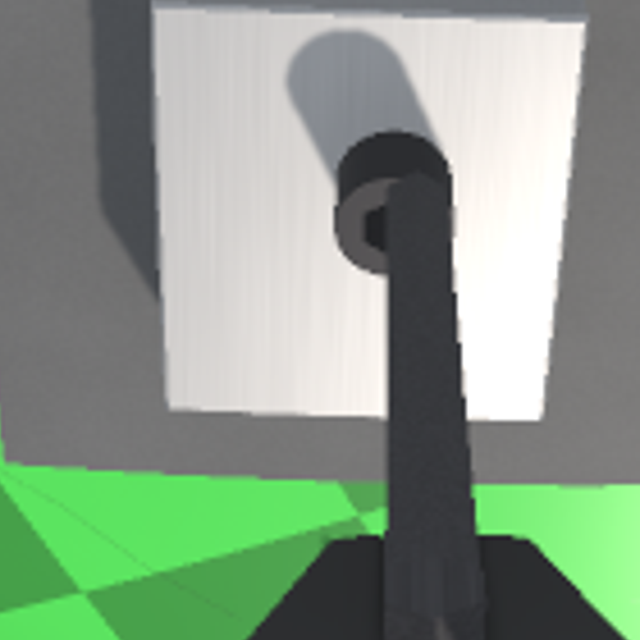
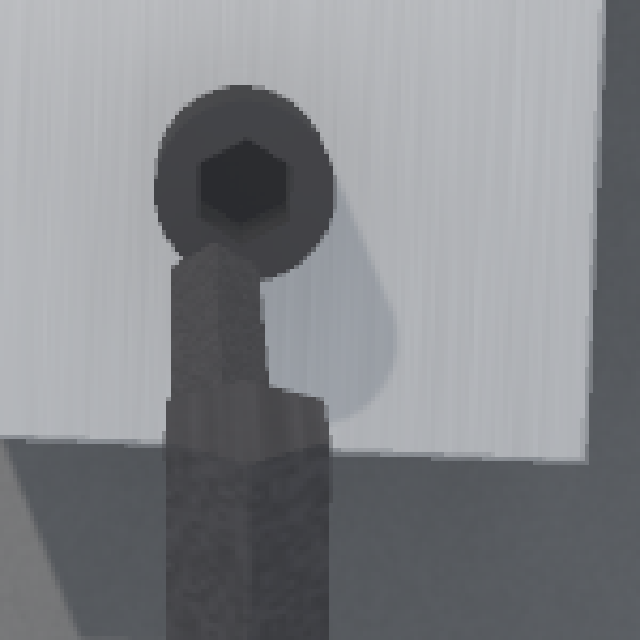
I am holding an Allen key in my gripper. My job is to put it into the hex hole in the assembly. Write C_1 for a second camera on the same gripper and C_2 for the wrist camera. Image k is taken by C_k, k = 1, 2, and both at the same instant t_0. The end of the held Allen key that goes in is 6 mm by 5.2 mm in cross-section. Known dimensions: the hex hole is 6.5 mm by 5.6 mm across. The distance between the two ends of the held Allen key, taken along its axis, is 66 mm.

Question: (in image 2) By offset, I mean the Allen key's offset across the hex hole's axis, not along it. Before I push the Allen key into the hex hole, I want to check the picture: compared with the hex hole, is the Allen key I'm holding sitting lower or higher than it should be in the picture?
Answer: lower

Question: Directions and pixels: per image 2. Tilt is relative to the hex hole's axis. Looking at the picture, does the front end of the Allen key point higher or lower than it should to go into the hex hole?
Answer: higher

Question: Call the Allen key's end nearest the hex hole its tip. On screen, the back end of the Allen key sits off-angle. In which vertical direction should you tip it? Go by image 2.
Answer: Up

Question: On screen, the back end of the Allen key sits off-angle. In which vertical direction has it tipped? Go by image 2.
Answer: Down

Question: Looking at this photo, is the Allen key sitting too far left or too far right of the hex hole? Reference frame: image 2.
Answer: It's sitting too far left.
